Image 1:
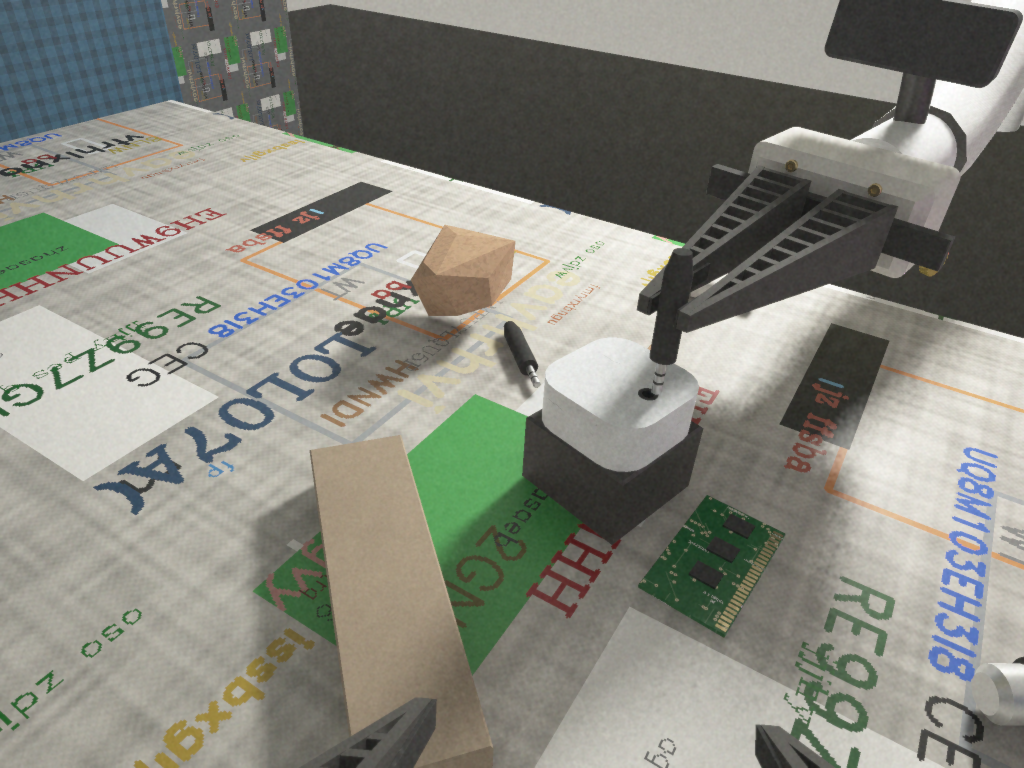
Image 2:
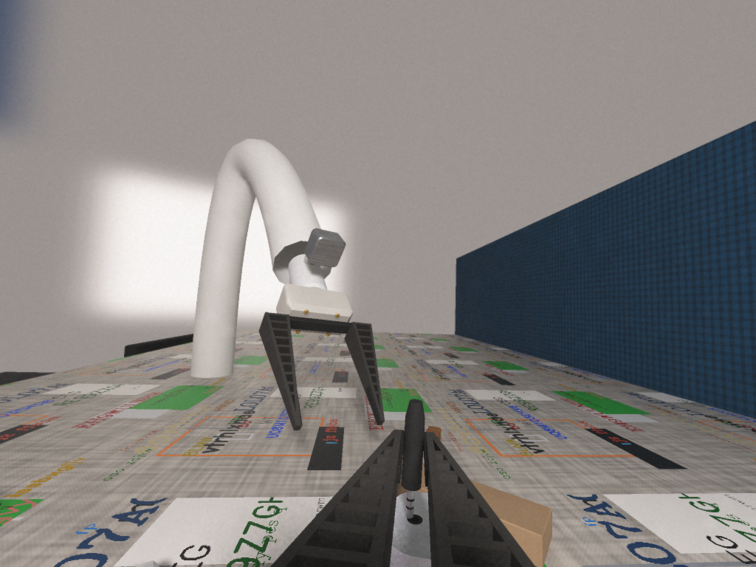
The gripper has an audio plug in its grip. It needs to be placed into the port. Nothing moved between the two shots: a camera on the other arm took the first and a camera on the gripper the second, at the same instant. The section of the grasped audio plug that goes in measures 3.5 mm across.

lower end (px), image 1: [656, 393]
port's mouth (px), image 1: [648, 394]
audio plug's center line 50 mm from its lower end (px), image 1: [681, 255]
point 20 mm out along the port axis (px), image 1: [657, 345]
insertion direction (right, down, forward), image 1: [-0.04, 0.80, 0.60]
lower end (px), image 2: [409, 516]
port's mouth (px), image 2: [414, 519]
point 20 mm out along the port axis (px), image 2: [415, 473]
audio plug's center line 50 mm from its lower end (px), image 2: [415, 404]
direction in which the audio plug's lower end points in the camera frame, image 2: [-0.06, 1.00, -0.03]
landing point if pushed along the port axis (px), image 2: [409, 520]
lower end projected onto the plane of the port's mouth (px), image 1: [655, 396]

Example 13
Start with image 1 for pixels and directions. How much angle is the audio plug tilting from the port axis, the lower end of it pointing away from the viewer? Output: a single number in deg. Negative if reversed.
-3

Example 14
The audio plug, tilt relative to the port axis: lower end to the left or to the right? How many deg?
right, 1°
